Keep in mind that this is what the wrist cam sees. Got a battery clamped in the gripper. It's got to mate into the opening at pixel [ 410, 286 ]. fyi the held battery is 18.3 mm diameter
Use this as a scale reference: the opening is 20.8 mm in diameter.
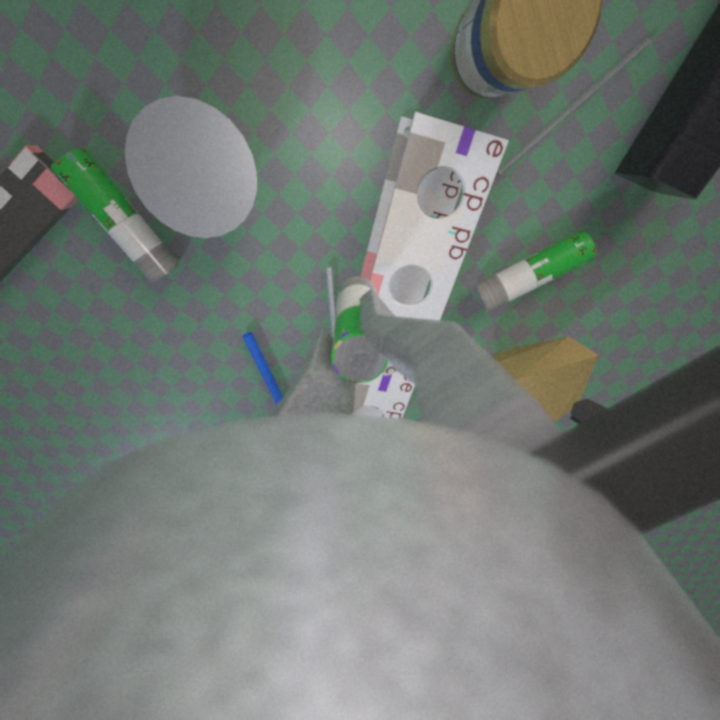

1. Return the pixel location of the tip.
x=357, y=294
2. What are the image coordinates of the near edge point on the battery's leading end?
x=351, y=276
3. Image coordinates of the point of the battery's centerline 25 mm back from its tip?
x=358, y=314
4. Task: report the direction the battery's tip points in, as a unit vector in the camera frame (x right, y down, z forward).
[-0.02, -0.47, 0.88]
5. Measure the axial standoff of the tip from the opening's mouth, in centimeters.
1.0
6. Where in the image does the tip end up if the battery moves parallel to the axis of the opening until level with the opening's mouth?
x=356, y=287
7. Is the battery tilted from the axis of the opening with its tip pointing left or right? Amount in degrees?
1° right
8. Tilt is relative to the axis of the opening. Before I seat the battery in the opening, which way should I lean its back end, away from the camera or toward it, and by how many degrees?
Away from the camera, by 3 degrees.
